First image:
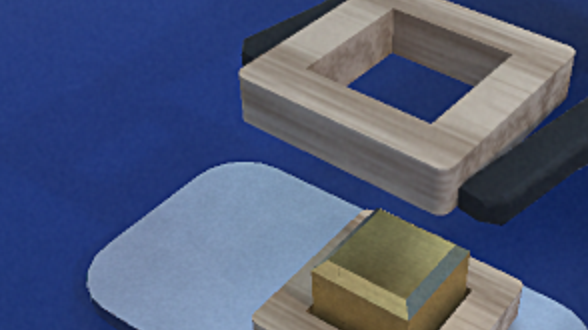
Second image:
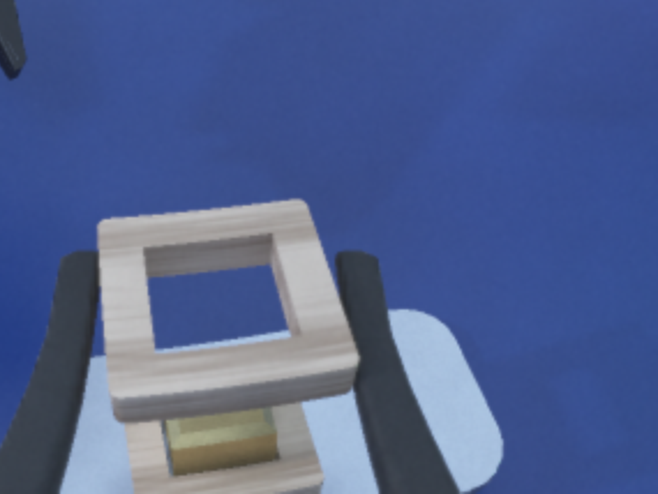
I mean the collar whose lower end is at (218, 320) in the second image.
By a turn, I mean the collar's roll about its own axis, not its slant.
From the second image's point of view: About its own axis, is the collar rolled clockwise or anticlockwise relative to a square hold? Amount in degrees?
Anticlockwise, 9°

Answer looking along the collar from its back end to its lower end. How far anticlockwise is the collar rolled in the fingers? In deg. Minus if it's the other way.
9

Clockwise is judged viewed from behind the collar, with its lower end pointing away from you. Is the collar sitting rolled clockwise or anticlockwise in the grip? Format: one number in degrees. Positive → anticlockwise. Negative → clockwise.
9

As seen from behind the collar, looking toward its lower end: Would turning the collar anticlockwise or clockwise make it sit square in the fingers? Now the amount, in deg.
Clockwise, 9°
